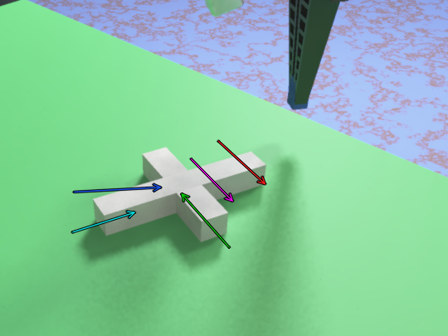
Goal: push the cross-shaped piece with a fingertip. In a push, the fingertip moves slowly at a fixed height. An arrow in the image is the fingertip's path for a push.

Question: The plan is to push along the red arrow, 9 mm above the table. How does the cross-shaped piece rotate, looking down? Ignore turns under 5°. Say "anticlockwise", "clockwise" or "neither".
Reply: clockwise
